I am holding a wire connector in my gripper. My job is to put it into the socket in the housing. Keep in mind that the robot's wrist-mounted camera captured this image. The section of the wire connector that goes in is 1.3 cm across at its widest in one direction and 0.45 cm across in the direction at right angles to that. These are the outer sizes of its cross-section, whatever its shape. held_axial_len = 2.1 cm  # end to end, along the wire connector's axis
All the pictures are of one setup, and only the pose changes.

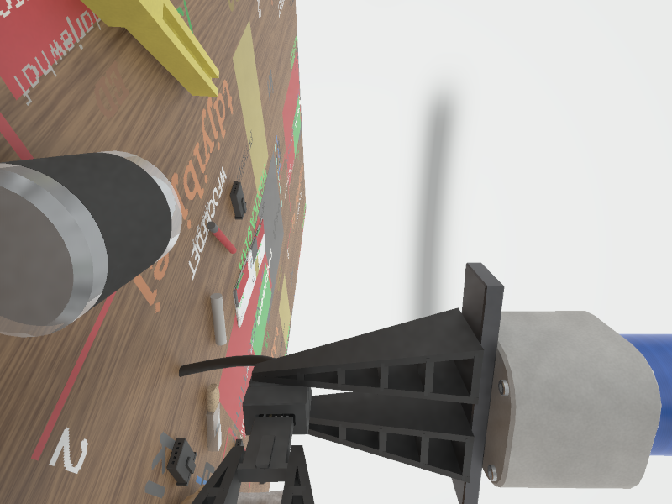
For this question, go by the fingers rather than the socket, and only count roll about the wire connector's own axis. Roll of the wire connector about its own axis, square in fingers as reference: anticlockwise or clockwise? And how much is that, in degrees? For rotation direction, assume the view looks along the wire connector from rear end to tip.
0.0°
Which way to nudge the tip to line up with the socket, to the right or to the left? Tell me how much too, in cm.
0.0 cm
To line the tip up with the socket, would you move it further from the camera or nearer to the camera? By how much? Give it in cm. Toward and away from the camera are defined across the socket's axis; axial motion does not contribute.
0.0 cm
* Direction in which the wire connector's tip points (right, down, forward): [0.00, -0.31, 0.95]
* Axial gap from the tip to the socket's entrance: 0.1 cm

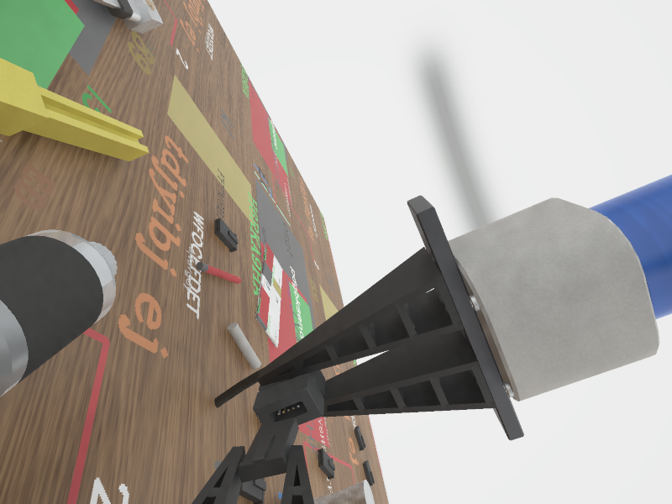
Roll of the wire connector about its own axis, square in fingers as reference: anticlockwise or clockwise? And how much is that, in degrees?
Anticlockwise, 16.4°
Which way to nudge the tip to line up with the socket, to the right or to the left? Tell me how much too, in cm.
Right, 0.2 cm
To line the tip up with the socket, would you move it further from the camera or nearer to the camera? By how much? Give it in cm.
Nearer, 0.1 cm
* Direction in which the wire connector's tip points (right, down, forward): [0.10, -0.14, 0.99]
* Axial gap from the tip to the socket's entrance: 0.6 cm

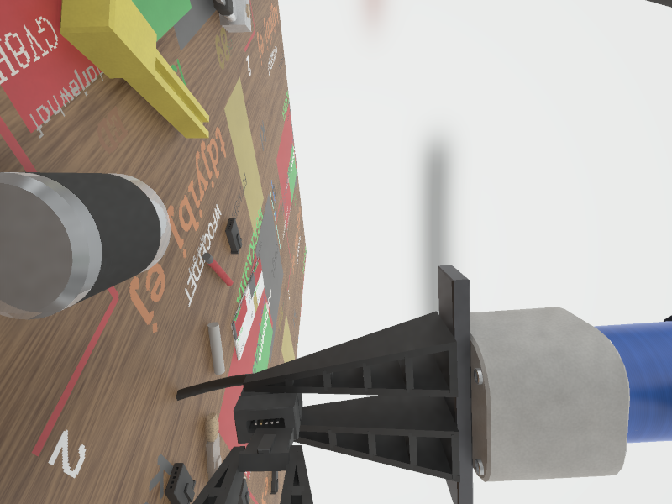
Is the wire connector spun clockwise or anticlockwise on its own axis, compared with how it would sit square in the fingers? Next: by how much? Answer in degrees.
Anticlockwise, 0.1°
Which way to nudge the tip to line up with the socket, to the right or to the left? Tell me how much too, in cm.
Left, 0.4 cm
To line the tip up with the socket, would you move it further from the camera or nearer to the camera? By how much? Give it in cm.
Further, 0.1 cm
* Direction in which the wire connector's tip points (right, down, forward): [0.00, 0.09, 1.00]
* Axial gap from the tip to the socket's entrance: 0.5 cm

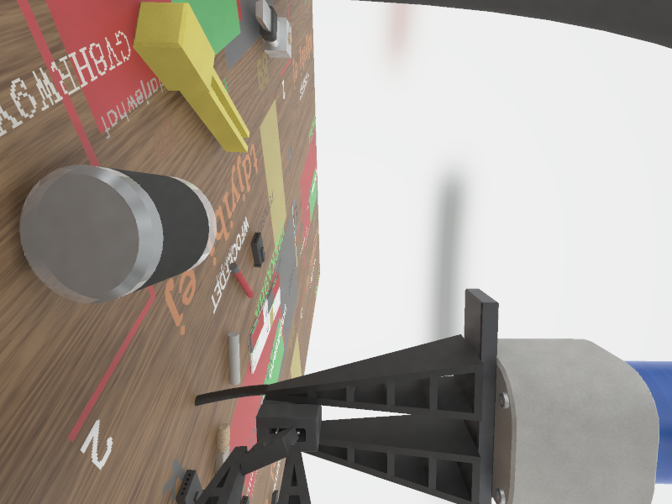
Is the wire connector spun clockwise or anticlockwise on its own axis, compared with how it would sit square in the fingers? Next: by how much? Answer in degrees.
Anticlockwise, 21.6°
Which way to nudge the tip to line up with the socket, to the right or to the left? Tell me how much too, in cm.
Right, 0.2 cm
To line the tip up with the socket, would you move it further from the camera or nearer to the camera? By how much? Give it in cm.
Further, 0.1 cm
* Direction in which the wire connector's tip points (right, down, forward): [0.10, 0.22, 0.97]
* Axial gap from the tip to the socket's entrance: 0.5 cm

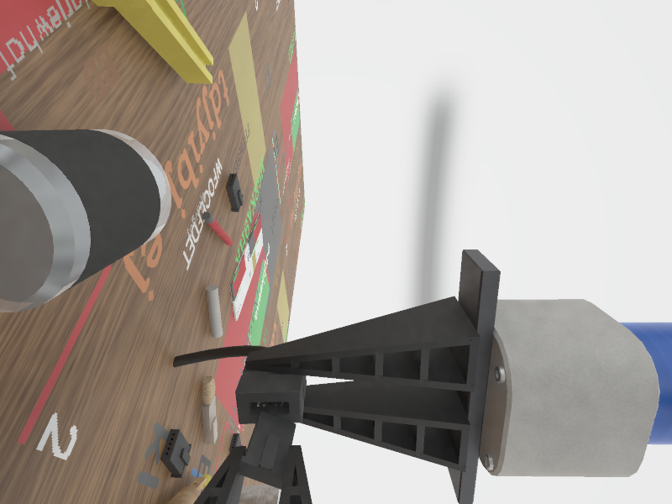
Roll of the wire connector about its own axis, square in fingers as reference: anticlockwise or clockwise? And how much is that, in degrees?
Clockwise, 23.6°
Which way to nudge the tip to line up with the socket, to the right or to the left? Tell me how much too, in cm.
Left, 0.4 cm
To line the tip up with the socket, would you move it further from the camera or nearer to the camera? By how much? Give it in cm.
Nearer, 0.4 cm
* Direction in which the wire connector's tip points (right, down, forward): [0.06, -0.31, 0.95]
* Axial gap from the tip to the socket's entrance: 0.1 cm

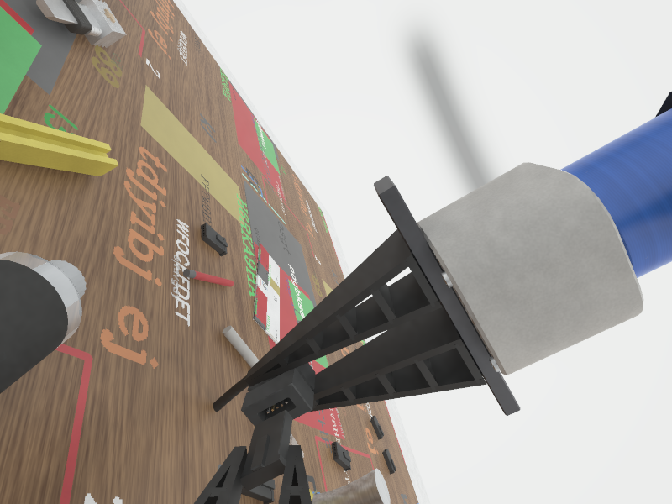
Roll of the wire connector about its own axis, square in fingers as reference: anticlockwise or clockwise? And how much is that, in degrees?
Anticlockwise, 30.3°
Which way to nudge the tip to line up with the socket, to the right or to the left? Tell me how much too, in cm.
0.0 cm
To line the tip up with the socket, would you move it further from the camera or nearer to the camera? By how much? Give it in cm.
0.0 cm
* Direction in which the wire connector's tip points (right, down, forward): [-0.01, -0.31, 0.95]
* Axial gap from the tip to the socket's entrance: 0.5 cm

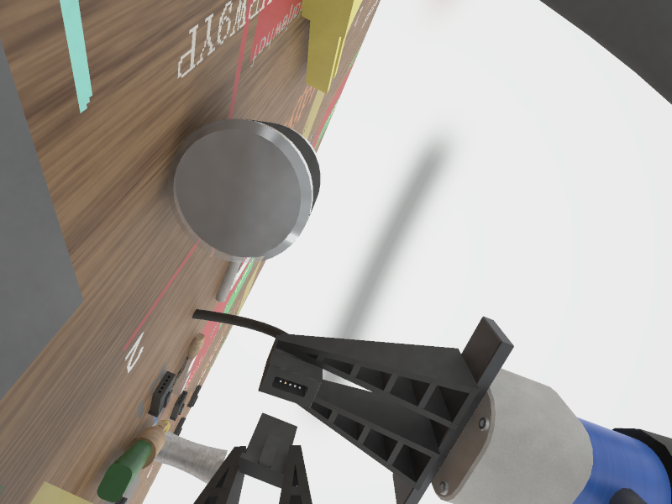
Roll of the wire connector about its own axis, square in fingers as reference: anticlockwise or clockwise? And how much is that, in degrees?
Clockwise, 22.4°
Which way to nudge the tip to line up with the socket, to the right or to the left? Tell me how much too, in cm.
Right, 0.2 cm
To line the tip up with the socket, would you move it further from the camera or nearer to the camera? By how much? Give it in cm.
Nearer, 0.1 cm
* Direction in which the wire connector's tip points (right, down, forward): [0.09, -0.23, 0.97]
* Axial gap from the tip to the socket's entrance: 1.9 cm

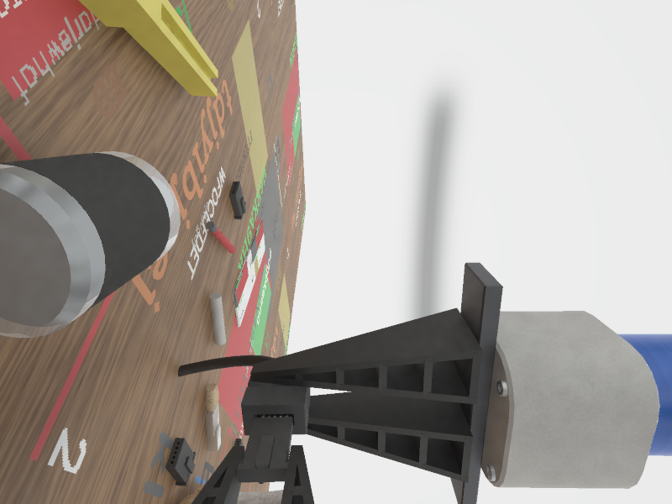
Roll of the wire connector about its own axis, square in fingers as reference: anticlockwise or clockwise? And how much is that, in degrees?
0.0°
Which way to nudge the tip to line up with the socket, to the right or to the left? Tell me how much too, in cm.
0.0 cm
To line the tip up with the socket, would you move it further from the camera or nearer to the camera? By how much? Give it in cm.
0.0 cm
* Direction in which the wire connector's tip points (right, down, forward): [0.00, -0.31, 0.95]
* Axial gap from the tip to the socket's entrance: 0.1 cm
